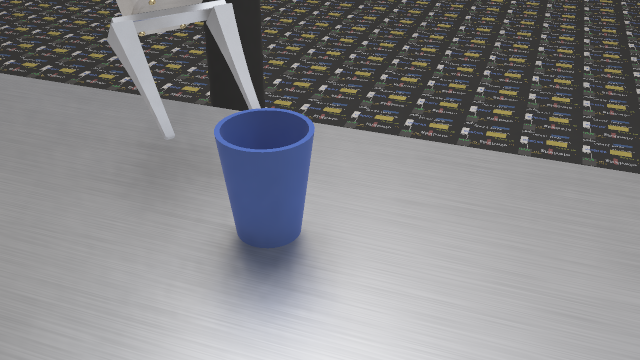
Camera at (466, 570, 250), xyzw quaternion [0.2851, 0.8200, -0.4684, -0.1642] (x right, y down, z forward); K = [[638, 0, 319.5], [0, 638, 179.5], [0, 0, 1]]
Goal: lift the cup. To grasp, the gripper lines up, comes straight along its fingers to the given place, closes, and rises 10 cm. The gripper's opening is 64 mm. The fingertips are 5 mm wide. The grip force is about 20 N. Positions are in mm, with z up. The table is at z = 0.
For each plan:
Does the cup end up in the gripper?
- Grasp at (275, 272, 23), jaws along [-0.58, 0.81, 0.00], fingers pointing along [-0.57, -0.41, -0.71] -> Yes.
